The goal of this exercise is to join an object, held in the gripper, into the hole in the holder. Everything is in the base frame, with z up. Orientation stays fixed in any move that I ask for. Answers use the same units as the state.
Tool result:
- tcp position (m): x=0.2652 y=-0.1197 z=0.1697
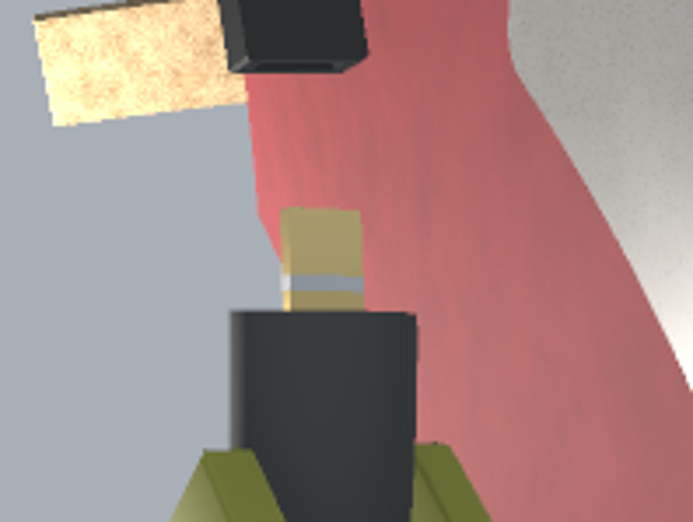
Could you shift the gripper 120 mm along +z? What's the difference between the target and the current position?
x=0.0000 y=0.0000 z=0.1200
